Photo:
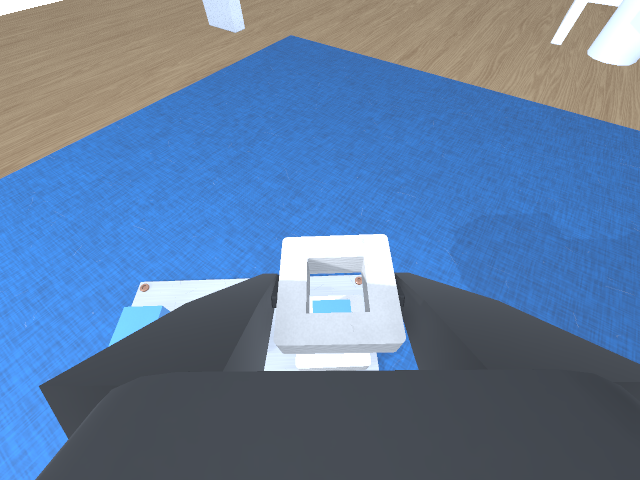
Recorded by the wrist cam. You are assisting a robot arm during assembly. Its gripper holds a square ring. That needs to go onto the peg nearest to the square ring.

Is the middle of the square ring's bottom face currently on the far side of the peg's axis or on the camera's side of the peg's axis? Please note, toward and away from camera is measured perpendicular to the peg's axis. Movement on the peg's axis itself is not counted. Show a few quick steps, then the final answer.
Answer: Leading end at (336, 297), peg at (332, 318)
Gap along the axis ≈ 42.8 mm
Pushed straight on, it lands at (333, 328)
Its miss has a component of 9.5 px towards the camera
Scale that way ≈ 1.81 px/mm
Offset = 9.5 / 1.81 = 5.2 mm
Answer: Camera's side
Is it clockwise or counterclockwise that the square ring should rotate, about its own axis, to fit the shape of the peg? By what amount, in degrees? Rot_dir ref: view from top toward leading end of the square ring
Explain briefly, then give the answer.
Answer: Across its leading end, its midline runs from (284, 298) to (389, 295)
Matched to the peg, that would run from (284, 300) to (389, 294)
So it's rolled about 2° clockwise
Answer: 2 degrees counterclockwise
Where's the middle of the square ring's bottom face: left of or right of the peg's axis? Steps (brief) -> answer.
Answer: Leading end at (336, 297), peg at (332, 318)
Gap along the axis ≈ 42.8 mm
Pushed straight on, it lands at (333, 328)
Its miss has a component of 1.6 px right
Scale that way ≈ 1.82 px/mm
Offset = 1.6 / 1.82 = 0.9 mm
Answer: Right
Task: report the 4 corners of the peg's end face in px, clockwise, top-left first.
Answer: (312, 300), (350, 299), (354, 337), (313, 339)
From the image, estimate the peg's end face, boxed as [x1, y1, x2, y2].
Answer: [312, 299, 354, 339]
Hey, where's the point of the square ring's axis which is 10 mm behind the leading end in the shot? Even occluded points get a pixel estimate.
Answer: (336, 287)
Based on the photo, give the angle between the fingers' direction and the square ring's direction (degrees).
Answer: 57
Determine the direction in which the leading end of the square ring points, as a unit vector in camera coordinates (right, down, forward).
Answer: [0.05, 0.57, 0.82]
